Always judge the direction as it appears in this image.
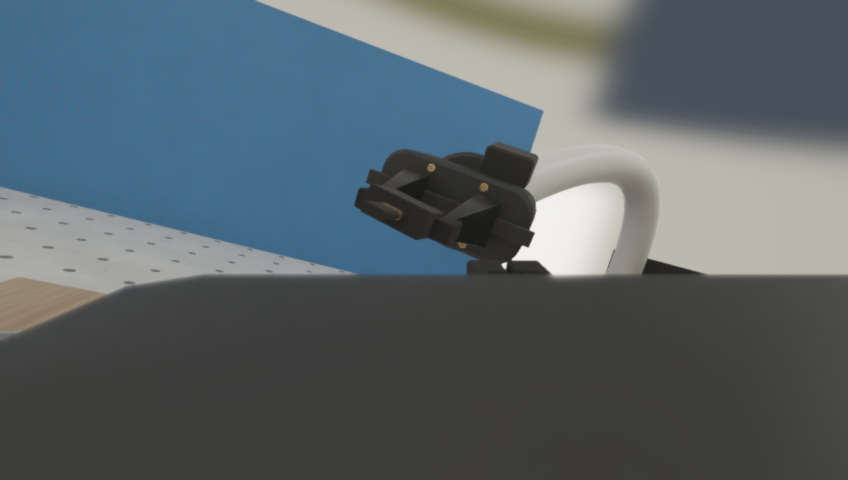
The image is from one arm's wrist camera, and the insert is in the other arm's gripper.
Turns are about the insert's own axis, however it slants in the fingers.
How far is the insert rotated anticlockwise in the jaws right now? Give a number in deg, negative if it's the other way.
-4.1

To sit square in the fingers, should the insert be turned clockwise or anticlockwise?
anticlockwise
